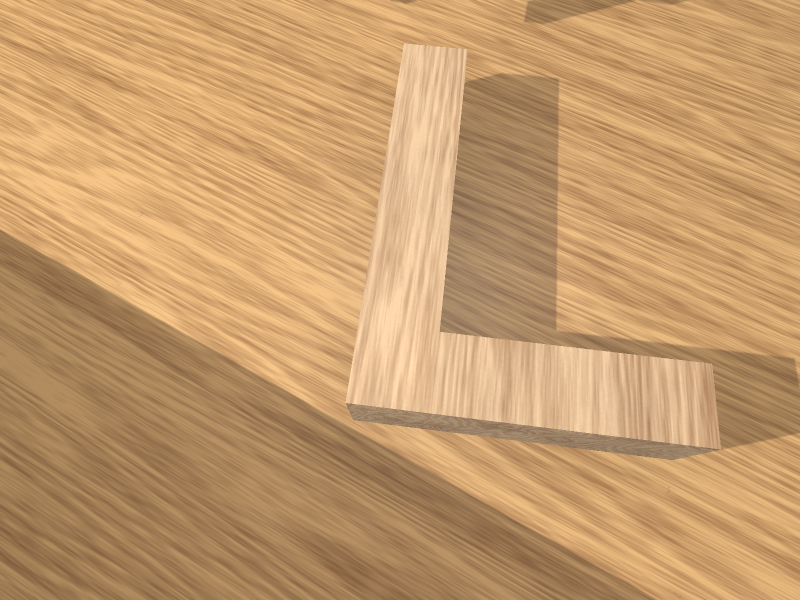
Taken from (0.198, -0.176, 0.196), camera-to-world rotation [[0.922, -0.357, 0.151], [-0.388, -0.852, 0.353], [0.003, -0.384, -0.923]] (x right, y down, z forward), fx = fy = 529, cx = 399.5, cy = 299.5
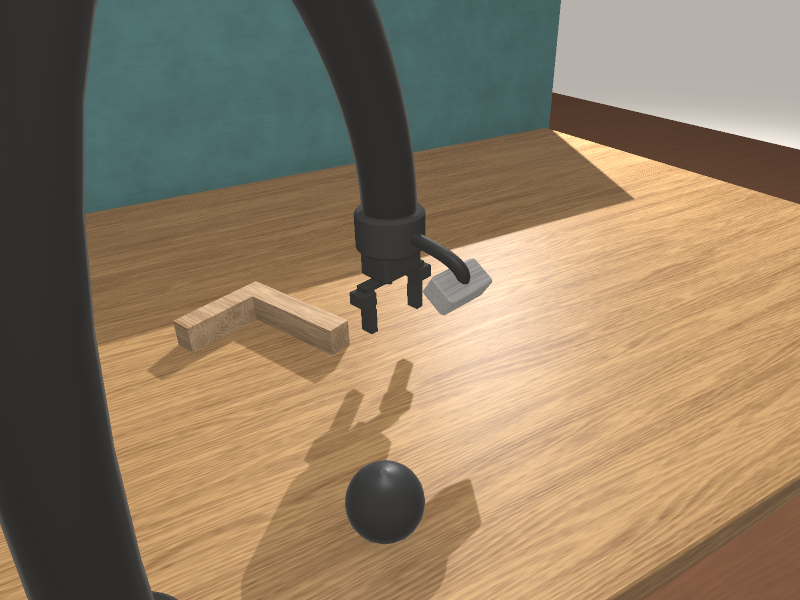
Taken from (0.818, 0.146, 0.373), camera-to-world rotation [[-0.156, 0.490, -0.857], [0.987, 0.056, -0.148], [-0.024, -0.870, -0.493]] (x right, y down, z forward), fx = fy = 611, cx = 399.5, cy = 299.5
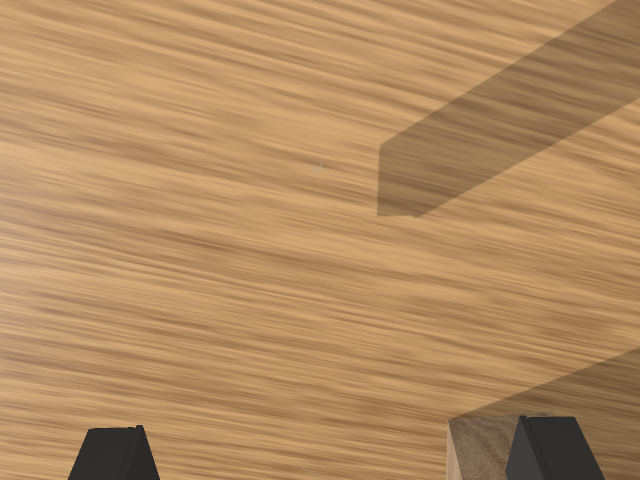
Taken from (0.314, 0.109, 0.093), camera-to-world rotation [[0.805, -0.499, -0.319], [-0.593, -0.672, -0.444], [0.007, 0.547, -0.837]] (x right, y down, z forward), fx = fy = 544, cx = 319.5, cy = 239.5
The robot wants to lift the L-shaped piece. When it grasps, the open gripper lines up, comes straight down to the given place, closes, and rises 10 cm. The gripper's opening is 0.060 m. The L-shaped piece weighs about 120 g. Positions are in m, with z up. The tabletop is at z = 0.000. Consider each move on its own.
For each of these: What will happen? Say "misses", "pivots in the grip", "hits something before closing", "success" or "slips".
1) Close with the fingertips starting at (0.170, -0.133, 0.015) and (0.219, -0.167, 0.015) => misses
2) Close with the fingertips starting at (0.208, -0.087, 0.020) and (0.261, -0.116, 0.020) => success
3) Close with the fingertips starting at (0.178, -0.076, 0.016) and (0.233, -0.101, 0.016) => hits something before closing
